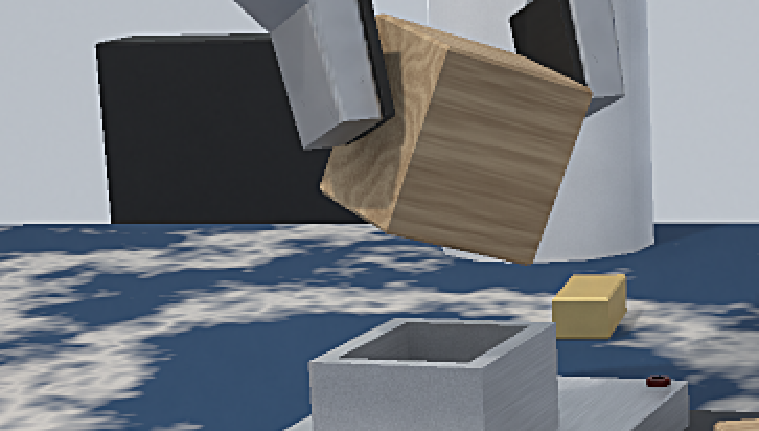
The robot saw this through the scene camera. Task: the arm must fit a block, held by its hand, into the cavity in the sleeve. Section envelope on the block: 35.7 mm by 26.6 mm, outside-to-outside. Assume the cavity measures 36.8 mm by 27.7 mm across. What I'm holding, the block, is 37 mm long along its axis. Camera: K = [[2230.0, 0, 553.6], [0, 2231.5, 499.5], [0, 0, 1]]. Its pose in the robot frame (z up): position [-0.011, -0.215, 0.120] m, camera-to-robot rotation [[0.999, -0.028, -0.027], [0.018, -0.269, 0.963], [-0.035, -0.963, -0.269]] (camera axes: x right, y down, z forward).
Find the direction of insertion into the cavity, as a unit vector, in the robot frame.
[0.00, 0.00, -1.00]

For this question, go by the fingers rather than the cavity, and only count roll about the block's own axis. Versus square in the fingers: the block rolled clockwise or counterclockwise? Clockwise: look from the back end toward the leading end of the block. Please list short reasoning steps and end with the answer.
Across its leading end, its midline runs from (354, 213) to (492, 245)
Square in the fingers, that would run from (352, 212) to (494, 246)
So it's rolled about 3° counterclockwise
Answer: Counterclockwise

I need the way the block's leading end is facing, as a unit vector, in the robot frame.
[-0.37, -0.01, -0.93]

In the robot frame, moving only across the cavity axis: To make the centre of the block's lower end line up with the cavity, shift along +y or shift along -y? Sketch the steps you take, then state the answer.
Move right ≈ 1.1 mm, along [1.00, 0.08, 0.00]
Move farther from the camera ≈ 3.2 mm, along [-0.08, 1.00, 0.00]
y: 1.1 × 0.08 + 3.2 × 1.0 = 3.3 mm
Answer: +y

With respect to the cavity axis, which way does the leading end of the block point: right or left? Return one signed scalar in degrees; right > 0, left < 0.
-22

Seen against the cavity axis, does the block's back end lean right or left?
Right

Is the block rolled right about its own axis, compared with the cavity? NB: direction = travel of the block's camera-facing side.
No

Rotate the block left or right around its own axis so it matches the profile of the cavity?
Right

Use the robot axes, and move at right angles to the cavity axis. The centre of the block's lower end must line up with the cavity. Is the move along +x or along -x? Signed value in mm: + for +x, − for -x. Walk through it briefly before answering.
Move right ≈ 1.1 mm, along [1.00, 0.08, 0.00]
Move farther from the camera ≈ 3.2 mm, along [-0.08, 1.00, 0.00]
x: 1.1 × 1.0 + 3.2 × -0.08 = 0.8 mm
Answer: 0.8

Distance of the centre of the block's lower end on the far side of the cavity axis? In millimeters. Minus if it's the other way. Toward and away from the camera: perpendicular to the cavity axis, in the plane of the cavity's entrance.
-3.2

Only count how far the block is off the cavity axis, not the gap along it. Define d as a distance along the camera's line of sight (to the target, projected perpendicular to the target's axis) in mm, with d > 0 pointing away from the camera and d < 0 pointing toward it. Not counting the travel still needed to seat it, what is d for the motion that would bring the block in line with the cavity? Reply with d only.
3.2

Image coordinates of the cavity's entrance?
(436, 341)

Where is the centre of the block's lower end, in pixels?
(425, 229)

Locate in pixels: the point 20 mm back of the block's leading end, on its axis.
(458, 133)

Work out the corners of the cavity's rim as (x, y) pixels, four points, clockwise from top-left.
(336, 358), (406, 322), (530, 325), (468, 362)

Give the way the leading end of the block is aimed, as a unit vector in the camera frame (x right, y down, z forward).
[-0.34, 0.91, 0.25]

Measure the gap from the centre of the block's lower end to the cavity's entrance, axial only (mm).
23.2

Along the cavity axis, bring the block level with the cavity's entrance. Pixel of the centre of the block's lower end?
(431, 344)

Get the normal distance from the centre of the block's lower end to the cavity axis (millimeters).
3.4
